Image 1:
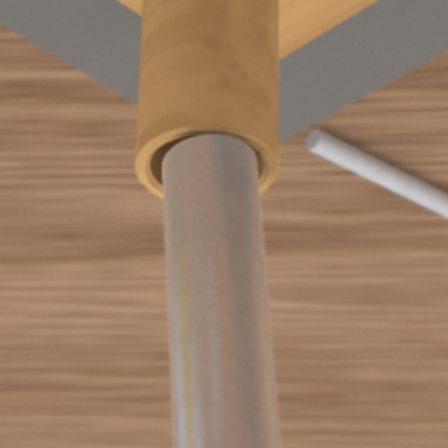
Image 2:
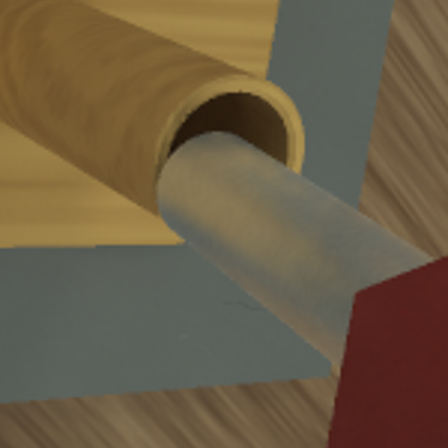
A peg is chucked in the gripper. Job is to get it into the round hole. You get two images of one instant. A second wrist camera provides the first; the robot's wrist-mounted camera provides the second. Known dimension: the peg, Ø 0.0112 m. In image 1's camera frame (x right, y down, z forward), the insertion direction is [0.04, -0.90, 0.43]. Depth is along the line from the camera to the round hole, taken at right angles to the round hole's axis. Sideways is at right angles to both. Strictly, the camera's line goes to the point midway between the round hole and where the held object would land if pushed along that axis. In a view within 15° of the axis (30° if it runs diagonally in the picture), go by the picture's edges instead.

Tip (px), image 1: (209, 165)
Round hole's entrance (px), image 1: (206, 170)
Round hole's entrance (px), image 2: (232, 159)
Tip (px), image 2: (210, 186)
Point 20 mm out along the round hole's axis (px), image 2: (332, 210)
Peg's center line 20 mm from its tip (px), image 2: (290, 243)
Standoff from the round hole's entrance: 1.8 mm
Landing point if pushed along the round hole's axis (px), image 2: (202, 182)
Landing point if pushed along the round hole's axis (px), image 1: (209, 152)
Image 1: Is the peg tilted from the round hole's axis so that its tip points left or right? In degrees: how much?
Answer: 3.8° left
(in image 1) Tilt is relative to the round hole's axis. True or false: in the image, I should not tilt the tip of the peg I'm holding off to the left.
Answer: True
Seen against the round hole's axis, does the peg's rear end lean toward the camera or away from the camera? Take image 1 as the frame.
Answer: Toward
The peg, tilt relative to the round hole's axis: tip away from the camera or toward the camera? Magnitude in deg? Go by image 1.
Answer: 4.7° away
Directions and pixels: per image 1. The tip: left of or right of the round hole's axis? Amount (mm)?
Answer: 0.3 mm right
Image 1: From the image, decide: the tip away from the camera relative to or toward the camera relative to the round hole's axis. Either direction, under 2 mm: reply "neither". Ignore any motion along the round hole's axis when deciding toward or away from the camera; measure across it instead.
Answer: Toward
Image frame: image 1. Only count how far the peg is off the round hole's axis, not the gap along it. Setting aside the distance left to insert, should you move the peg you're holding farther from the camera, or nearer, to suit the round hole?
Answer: Farther
